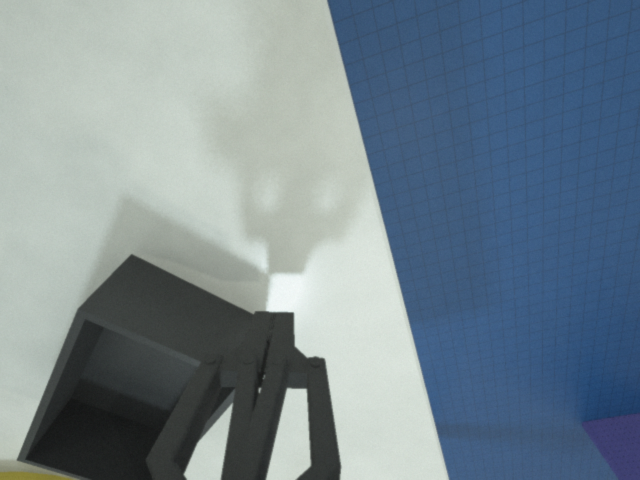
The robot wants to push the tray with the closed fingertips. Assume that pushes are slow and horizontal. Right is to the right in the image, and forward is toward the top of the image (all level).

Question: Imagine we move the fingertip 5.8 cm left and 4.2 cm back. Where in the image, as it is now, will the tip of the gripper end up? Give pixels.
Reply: (175, 375)

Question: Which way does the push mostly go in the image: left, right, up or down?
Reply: left

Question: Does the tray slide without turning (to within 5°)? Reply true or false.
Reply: true
